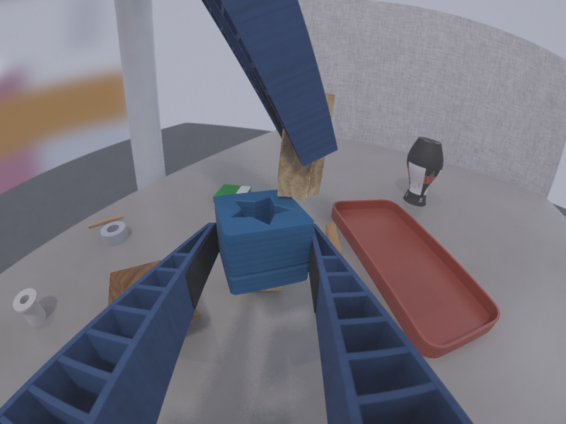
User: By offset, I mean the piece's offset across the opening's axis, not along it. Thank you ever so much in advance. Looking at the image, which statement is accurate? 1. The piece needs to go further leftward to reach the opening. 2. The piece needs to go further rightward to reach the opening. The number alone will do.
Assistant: 1

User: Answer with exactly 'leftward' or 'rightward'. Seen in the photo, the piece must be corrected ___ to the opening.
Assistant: leftward

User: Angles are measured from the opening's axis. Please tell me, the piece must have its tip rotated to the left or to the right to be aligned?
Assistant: To the right.

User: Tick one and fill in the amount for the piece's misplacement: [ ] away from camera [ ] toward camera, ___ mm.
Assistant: Away from camera, 14.0 mm

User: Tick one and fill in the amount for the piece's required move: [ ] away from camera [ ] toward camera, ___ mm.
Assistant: Toward camera, 14.0 mm

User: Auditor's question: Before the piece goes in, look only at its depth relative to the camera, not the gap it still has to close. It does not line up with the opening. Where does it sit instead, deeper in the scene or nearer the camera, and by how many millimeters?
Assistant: Deeper in the scene, 14.0 mm
